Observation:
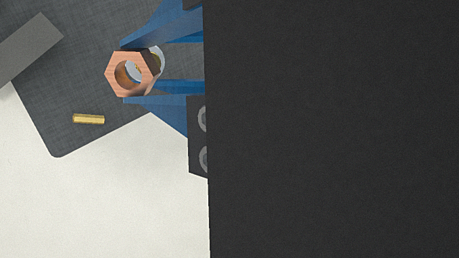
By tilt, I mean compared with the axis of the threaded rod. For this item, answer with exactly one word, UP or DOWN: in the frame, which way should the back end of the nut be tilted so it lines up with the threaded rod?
UP
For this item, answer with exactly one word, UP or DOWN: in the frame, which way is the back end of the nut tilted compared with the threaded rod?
DOWN
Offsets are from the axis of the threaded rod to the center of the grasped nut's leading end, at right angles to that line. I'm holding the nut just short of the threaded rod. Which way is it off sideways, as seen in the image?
Left.
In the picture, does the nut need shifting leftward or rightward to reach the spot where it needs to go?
It needs shifting rightward.
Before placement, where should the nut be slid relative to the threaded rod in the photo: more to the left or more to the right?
It should be slid more to the right.
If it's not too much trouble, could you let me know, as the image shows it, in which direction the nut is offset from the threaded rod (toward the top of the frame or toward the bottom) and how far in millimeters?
Toward the bottom of the frame, 1.7 mm
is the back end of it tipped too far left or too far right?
left
